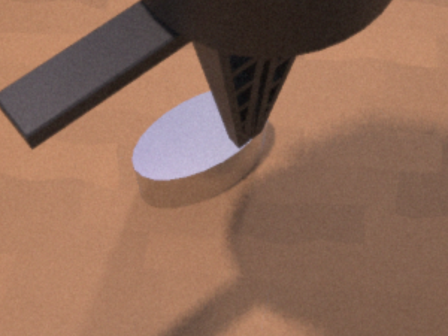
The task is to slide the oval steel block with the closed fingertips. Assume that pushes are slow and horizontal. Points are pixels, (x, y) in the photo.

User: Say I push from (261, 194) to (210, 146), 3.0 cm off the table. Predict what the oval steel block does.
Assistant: It slides along with almost no turn.
